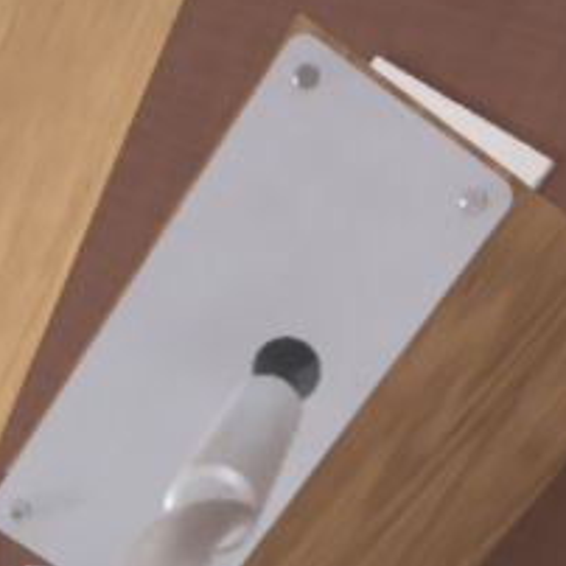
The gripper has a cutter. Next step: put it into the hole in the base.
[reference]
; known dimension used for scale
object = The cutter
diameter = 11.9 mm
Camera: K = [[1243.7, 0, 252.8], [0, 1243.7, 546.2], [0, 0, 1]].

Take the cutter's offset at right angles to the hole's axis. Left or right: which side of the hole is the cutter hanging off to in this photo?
left
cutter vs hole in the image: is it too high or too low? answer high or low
low
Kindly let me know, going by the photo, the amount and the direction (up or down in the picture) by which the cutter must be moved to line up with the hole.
Up, 2 mm
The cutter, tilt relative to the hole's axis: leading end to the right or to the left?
Right
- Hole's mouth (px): [286, 371]
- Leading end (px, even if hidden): [266, 409]
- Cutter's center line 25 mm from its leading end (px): [242, 453]
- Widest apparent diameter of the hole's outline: 70 px
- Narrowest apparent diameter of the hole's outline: 68 px
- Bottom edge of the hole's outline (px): [286, 405]
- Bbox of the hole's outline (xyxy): [251, 336, 321, 405]
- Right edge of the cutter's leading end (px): [295, 410]
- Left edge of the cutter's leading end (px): [237, 408]
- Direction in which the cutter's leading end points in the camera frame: [0.14, -0.35, 0.92]
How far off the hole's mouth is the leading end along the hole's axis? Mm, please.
Can't tell exactly from nearly end-on: about 15 to 38 mm. A look from the side would help.
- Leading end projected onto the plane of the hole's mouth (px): [272, 379]
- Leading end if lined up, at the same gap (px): [282, 400]
